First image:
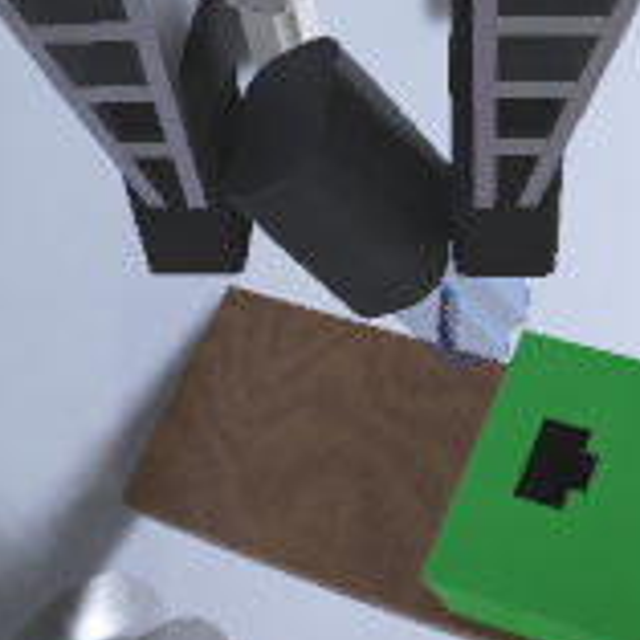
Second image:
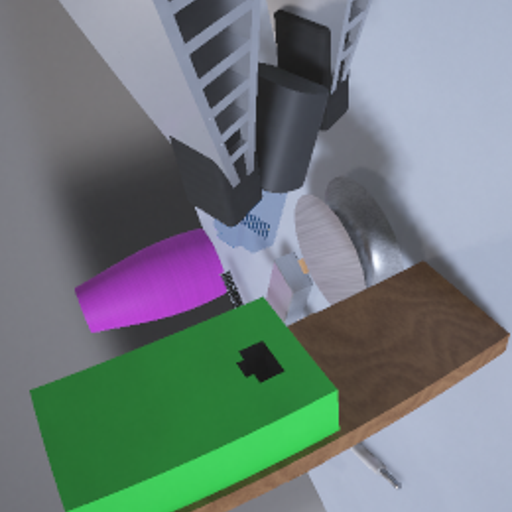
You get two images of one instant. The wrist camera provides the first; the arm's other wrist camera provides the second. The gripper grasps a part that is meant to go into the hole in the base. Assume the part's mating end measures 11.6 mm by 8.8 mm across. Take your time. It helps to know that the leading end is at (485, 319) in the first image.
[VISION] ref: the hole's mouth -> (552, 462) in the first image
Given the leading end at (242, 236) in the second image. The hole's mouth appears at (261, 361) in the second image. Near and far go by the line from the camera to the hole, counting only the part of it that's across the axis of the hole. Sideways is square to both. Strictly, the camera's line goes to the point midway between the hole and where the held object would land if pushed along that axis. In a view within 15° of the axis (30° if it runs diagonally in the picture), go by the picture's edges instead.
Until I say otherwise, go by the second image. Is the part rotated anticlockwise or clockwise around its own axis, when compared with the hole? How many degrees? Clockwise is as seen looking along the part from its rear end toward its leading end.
Anticlockwise, 22°

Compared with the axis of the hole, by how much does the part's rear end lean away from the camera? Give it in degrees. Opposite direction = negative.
+8

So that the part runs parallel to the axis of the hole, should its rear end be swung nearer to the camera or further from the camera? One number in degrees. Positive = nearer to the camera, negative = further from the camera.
+8

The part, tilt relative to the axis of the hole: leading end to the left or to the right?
Left

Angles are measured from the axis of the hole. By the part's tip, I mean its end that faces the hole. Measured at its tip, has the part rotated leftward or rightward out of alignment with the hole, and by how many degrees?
Leftward, 20°
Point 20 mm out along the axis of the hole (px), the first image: (527, 403)
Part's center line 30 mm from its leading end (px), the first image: (313, 148)
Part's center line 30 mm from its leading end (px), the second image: (276, 102)
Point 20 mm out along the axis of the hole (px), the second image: (251, 308)
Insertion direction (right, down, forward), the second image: [0.03, 0.85, 0.53]
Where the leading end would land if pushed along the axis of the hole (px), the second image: (263, 360)
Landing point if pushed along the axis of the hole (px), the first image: (547, 461)

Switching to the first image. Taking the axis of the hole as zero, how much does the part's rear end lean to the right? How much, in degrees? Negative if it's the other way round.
-16

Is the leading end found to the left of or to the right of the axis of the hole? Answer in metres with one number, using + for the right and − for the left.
-0.0005
